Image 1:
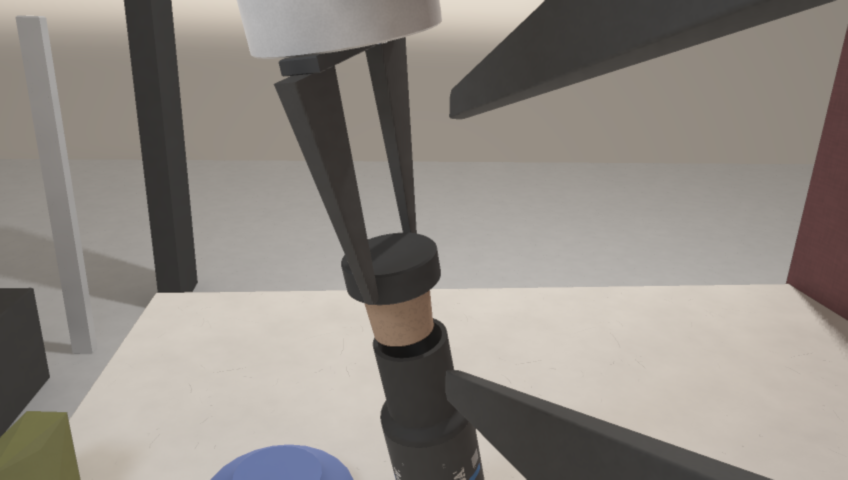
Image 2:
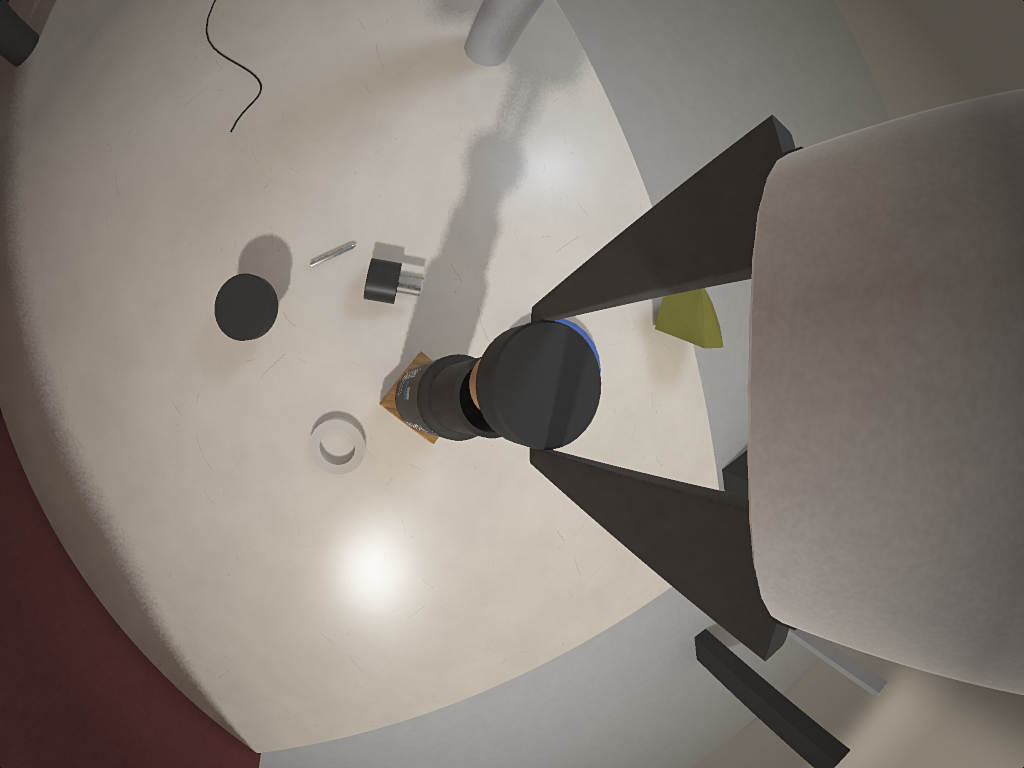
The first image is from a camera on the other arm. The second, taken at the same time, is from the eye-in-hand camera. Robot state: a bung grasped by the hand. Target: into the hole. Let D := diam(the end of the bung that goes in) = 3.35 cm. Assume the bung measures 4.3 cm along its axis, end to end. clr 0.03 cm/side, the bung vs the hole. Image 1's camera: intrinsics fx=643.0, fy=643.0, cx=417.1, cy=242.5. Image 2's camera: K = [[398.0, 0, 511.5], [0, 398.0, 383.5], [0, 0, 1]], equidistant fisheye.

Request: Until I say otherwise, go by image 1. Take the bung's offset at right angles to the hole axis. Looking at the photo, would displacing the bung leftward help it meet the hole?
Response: No
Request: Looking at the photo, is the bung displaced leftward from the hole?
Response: Yes
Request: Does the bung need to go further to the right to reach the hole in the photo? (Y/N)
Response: Y
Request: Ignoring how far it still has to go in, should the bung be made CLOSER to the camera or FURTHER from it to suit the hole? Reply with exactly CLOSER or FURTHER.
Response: FURTHER
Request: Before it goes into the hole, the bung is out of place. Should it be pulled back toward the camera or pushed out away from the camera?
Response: Pushed out
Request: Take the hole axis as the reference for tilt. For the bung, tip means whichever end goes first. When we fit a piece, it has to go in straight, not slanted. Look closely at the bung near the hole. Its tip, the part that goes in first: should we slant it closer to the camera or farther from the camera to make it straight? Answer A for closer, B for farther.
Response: B
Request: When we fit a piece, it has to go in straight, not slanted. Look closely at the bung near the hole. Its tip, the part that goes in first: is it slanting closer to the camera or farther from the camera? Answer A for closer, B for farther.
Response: A
